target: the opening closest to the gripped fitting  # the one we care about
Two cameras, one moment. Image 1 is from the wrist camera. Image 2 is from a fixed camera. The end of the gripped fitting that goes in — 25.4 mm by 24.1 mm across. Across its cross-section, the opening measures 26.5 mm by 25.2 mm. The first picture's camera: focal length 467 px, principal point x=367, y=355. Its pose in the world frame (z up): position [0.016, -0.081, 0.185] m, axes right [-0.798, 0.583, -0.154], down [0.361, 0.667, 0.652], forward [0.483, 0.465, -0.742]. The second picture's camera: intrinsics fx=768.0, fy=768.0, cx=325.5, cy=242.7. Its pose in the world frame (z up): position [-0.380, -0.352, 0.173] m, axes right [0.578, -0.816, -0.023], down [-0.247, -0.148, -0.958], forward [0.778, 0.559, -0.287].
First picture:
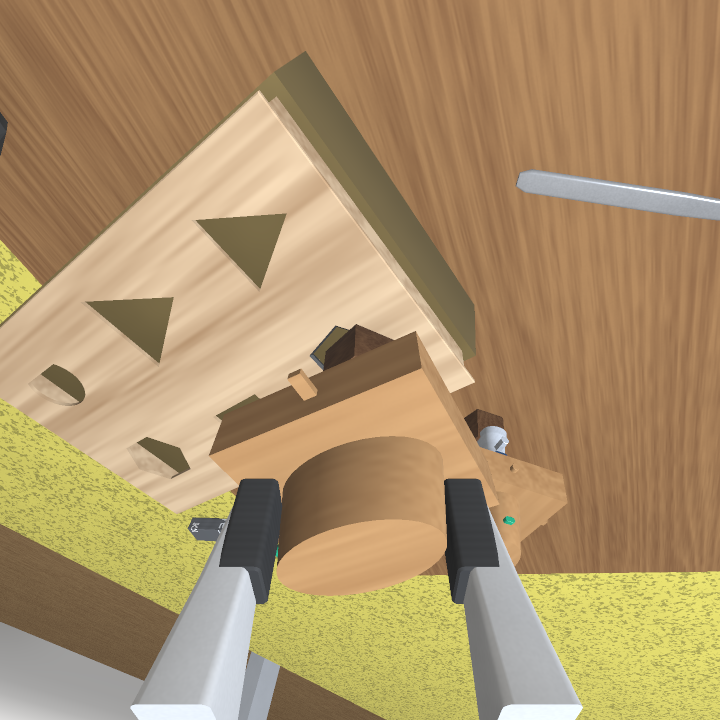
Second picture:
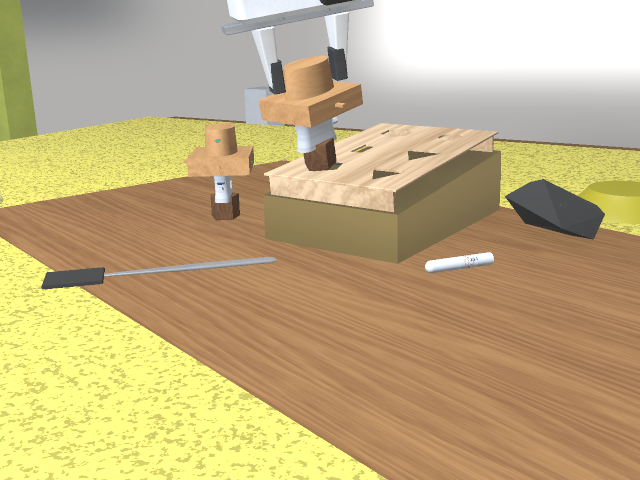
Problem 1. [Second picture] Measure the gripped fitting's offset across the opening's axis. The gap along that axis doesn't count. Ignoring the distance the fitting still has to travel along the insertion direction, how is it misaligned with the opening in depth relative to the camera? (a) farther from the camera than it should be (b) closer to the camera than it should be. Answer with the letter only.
b
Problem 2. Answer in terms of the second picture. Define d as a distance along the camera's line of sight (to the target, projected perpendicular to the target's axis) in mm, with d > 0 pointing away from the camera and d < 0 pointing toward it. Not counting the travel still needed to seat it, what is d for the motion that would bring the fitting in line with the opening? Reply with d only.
5.5
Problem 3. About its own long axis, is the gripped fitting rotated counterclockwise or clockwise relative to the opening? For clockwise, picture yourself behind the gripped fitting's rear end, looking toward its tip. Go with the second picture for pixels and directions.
Clockwise
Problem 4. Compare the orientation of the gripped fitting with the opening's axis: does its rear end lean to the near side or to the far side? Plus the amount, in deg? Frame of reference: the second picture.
4.5° to the near side
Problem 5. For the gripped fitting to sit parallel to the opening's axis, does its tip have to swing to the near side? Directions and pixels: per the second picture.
Yes
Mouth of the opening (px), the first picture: x=349, y=357
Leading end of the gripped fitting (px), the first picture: x=362, y=353
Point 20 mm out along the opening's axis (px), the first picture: x=343, y=394
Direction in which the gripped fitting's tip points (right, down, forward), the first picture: [0.00, -0.57, 0.82]
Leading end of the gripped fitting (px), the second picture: x=320, y=165
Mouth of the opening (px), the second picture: x=325, y=166
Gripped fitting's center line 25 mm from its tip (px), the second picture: x=315, y=135
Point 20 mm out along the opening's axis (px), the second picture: x=323, y=141
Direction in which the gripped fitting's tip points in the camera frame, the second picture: [0.13, 0.89, 0.43]
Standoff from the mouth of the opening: 2.3 mm
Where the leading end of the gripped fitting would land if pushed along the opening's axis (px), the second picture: x=320, y=168
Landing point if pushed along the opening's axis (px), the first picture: x=363, y=349
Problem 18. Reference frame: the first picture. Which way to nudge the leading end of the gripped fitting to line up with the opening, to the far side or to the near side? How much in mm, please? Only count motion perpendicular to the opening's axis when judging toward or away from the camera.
4.8 mm to the far side
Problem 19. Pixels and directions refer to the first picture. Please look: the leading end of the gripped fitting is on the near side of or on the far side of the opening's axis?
Near side
